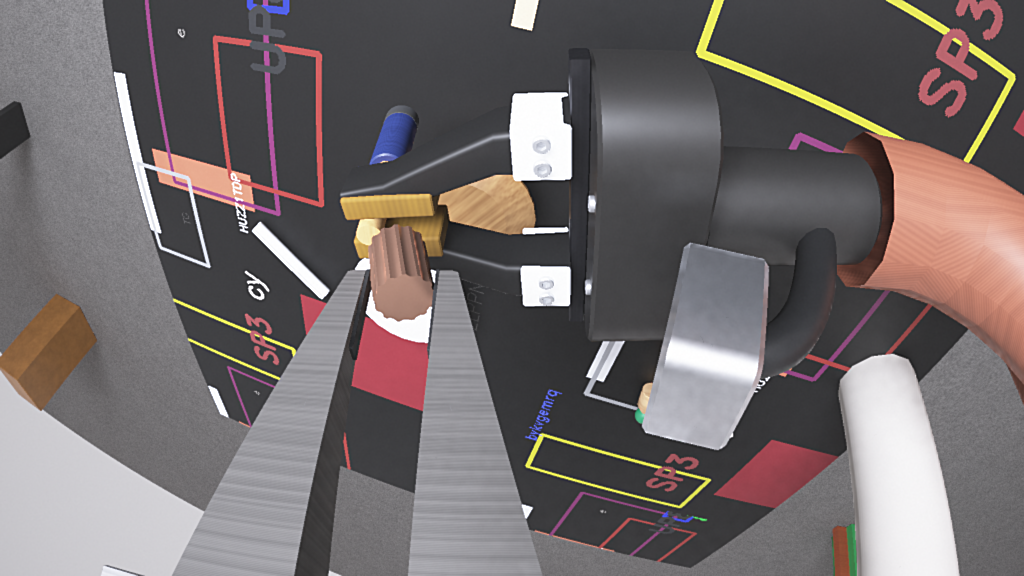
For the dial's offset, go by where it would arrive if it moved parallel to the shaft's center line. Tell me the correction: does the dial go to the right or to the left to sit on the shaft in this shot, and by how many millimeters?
To the left, 9.6 millimeters

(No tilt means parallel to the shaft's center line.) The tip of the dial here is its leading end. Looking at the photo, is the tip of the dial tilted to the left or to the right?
To the left.

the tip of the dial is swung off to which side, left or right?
left

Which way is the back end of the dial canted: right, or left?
It's canted right.

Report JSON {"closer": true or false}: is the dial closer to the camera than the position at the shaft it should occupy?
{"closer": true}

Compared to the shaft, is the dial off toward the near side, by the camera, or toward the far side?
Toward the near side, 9.5 mm.

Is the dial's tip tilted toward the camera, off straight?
No.

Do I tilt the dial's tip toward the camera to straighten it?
Yes.
